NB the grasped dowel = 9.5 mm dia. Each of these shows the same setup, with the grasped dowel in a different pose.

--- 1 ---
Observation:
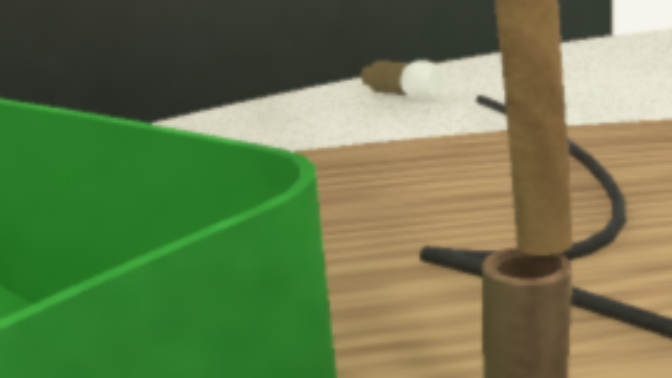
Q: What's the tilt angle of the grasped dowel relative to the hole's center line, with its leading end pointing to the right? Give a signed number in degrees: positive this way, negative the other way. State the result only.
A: 4
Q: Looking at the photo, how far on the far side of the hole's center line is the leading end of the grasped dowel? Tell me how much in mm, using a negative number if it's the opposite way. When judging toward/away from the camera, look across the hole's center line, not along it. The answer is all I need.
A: 3
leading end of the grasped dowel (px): [544, 243]
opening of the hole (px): [526, 263]
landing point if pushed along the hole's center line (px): [544, 255]

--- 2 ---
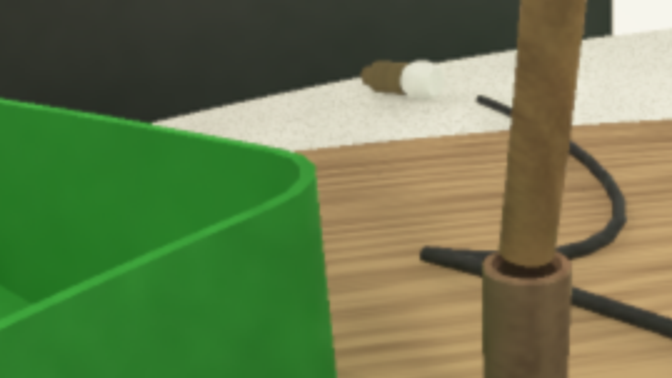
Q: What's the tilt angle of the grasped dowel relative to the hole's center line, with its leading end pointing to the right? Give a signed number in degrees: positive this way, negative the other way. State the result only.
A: -6
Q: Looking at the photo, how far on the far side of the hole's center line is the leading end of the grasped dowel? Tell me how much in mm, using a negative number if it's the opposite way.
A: 2
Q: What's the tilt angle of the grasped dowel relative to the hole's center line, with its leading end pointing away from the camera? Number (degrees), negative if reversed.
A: 7
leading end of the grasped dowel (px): [526, 251]
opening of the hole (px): [526, 263]
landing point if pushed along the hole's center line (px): [526, 258]

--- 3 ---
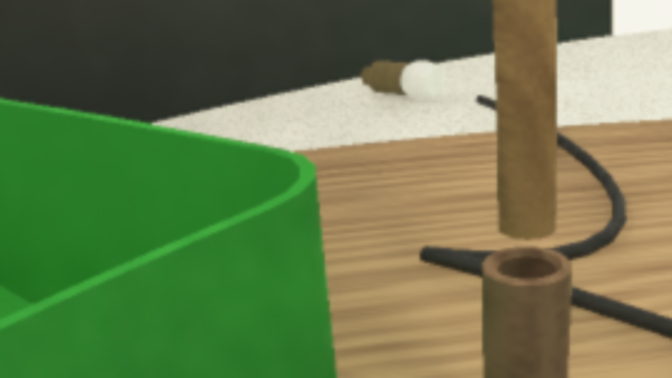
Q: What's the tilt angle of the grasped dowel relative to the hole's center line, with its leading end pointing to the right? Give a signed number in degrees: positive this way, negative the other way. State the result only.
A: 0
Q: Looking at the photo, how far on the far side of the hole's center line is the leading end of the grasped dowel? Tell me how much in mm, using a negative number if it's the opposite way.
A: 0
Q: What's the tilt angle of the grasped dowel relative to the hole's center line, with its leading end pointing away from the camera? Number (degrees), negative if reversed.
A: 0
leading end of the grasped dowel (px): [527, 228]
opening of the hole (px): [526, 263]
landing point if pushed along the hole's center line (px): [526, 263]

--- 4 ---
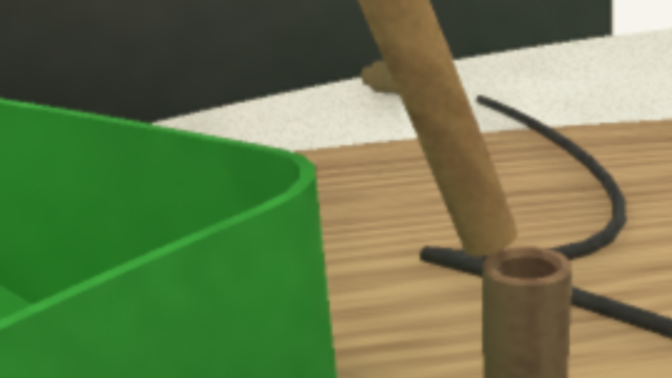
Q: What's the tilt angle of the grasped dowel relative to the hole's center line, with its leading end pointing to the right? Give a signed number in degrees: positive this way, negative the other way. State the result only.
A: 18
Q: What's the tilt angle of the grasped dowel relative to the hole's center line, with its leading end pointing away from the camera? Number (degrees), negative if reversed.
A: 6
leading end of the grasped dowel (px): [490, 239]
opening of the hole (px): [526, 263]
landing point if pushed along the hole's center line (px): [491, 264]

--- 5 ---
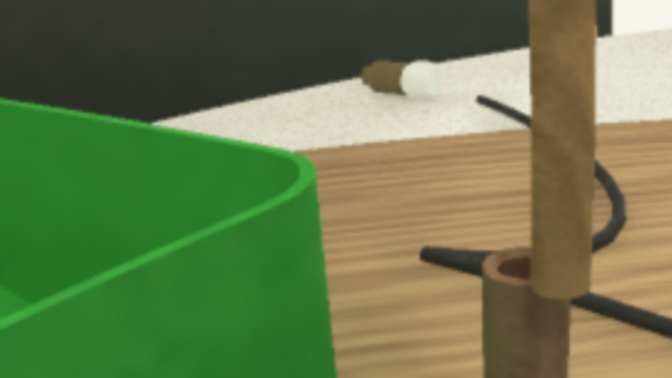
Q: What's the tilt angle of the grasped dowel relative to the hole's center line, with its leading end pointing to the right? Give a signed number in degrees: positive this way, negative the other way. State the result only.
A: 0
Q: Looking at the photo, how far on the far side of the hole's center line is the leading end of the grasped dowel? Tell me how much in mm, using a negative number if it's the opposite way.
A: -8
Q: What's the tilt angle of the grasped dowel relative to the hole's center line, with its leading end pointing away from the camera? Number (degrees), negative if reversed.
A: 0
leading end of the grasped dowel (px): [560, 285]
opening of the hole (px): [526, 263]
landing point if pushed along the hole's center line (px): [560, 286]

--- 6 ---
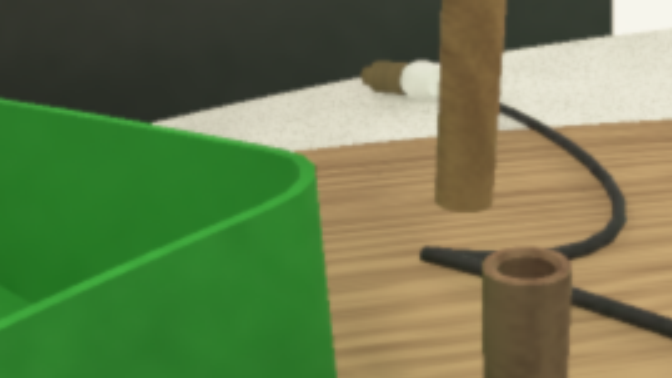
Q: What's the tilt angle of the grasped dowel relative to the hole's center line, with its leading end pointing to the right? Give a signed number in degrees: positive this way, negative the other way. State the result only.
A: -5
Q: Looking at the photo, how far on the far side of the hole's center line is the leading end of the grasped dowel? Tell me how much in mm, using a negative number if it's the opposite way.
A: 1
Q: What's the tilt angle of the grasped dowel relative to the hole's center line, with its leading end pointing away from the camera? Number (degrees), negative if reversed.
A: 3
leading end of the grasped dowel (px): [463, 200]
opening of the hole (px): [526, 263]
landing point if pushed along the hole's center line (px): [465, 261]

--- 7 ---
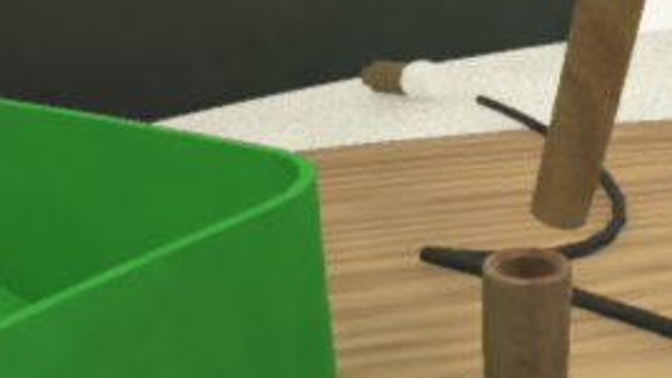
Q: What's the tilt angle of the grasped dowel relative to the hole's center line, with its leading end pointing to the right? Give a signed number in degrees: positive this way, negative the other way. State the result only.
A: -11
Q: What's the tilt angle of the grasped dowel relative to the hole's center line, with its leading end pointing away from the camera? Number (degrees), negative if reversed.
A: 13
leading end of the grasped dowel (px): [558, 212]
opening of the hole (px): [526, 263]
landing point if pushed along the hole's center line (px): [557, 263]

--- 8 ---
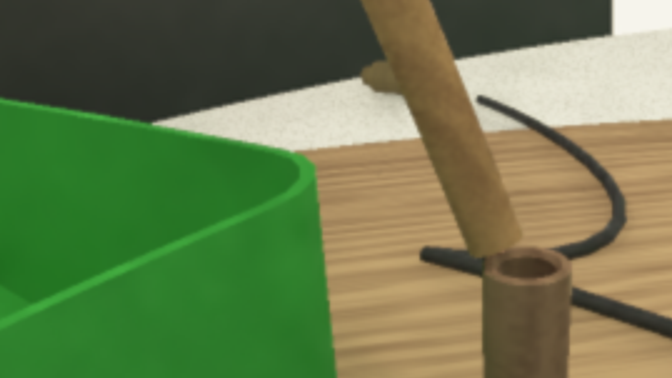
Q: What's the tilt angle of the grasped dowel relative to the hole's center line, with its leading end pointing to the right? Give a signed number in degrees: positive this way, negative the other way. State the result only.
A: 20
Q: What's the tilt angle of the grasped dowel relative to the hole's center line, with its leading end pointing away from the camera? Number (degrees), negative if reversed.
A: -2
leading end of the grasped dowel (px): [495, 243]
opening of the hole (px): [526, 263]
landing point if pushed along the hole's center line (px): [496, 263]
